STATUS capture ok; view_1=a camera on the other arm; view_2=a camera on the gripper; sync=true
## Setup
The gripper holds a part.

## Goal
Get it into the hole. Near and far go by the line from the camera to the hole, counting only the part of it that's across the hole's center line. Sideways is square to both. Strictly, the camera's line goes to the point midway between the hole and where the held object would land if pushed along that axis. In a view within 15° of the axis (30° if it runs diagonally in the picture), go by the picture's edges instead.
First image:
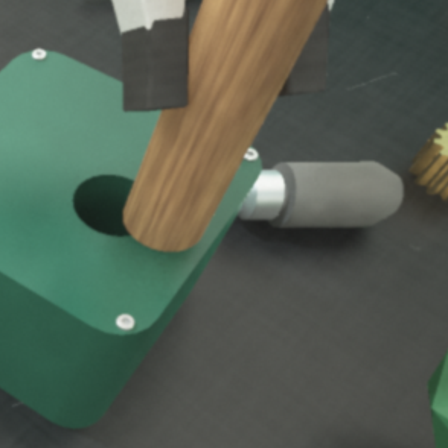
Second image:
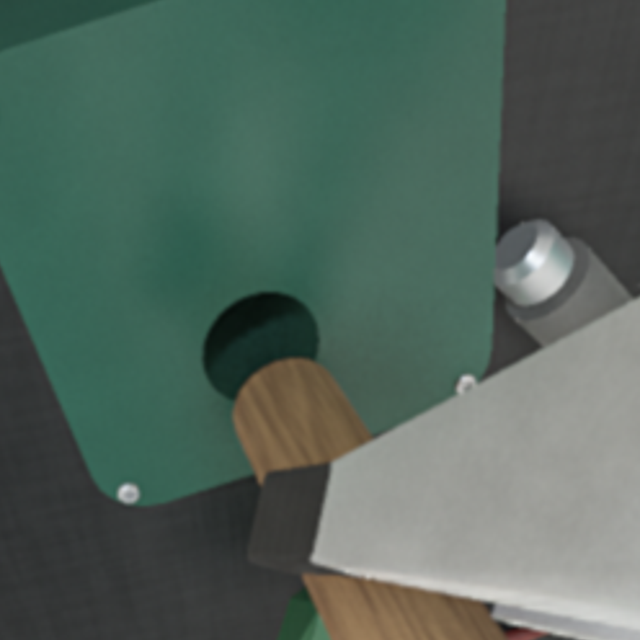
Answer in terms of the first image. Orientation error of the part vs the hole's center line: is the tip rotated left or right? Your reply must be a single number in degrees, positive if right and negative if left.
1
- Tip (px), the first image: [163, 220]
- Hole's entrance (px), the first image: [113, 204]
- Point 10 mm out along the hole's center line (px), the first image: [123, 178]
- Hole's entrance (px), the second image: [261, 350]
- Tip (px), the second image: [286, 409]
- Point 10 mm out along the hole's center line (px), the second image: [276, 379]
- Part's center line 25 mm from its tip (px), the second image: [329, 486]
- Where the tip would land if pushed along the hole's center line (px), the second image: [285, 406]
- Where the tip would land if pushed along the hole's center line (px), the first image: [162, 222]

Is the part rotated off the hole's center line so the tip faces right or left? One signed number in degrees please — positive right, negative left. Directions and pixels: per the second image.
-1
